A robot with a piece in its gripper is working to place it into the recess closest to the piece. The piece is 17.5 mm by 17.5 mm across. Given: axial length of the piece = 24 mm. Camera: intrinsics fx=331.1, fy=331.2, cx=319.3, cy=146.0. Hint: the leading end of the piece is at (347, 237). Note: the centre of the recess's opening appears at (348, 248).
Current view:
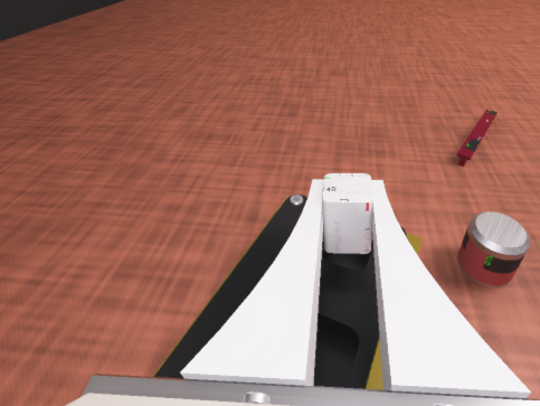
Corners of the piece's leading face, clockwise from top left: (326, 221), (368, 222), (371, 254), (324, 253)
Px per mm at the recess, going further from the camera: 1.9
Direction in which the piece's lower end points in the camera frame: [0.04, 0.88, 0.47]
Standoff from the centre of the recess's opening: 11 mm
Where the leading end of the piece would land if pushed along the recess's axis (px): (346, 255)

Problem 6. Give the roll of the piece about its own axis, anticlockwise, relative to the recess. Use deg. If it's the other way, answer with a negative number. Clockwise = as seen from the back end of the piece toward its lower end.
19

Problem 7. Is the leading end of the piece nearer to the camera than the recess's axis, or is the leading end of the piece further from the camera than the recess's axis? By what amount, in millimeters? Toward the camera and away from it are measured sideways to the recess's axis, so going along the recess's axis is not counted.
Nearer, 3 mm

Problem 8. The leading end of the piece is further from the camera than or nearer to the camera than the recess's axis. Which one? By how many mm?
Nearer, 3 mm

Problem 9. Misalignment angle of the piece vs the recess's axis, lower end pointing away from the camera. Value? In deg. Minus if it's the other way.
-5

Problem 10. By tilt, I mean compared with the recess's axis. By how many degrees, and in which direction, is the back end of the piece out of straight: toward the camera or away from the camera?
5°, away from the camera

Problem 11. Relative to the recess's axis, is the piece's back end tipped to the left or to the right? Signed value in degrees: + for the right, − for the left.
-3

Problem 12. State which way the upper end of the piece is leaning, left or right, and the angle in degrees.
Left, 3 degrees
